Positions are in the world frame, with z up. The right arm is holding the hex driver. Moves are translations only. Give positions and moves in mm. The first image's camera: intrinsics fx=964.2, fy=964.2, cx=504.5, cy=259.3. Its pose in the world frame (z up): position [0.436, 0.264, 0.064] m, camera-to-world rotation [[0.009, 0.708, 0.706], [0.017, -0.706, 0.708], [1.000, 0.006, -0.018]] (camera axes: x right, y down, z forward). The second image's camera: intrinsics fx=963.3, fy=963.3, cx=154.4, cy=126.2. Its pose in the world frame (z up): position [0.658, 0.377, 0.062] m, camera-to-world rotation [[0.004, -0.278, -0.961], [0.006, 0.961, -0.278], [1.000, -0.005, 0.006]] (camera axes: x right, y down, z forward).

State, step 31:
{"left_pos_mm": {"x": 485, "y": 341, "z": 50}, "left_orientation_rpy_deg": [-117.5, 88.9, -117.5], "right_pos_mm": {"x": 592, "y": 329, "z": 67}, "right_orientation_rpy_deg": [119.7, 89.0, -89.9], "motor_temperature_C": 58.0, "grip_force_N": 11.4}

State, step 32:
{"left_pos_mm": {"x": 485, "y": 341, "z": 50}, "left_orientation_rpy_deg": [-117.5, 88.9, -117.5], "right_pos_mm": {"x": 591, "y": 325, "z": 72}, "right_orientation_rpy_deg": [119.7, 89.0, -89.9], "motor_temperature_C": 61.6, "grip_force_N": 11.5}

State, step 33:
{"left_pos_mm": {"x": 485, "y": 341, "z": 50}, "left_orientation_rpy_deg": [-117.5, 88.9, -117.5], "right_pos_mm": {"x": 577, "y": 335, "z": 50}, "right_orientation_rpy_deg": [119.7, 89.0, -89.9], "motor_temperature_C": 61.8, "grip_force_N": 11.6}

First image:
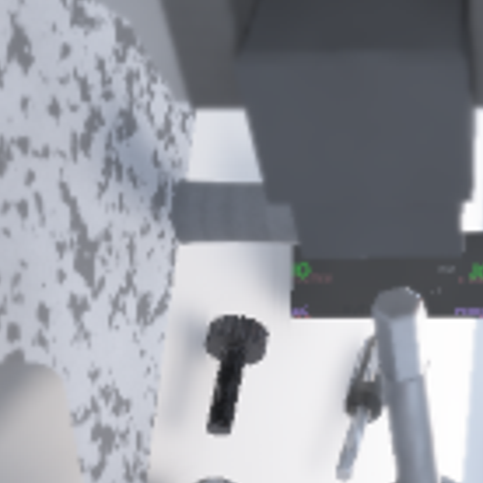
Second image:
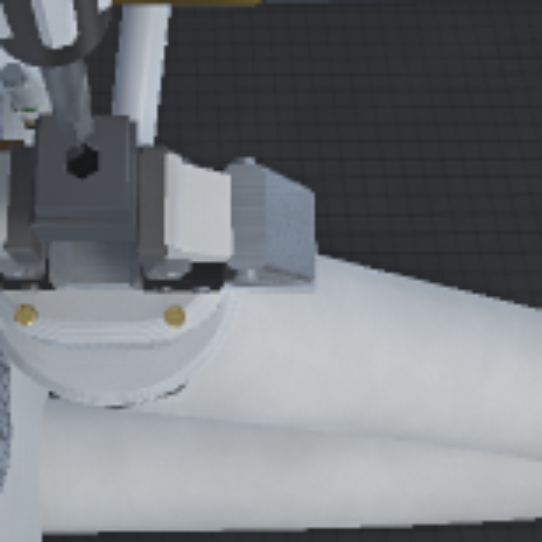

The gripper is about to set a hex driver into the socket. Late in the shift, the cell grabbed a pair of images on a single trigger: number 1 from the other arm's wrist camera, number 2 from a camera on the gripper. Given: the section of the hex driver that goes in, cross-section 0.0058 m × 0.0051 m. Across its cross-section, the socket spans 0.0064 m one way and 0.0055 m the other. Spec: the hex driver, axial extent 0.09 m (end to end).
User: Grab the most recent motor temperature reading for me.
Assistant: 61.8 C
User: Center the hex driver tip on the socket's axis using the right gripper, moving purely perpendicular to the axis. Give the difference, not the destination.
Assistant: {"x": 0, "y": 3, "z": 0}
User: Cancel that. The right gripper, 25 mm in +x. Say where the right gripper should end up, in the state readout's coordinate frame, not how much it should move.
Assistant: {"x": 602, "y": 335, "z": 50}
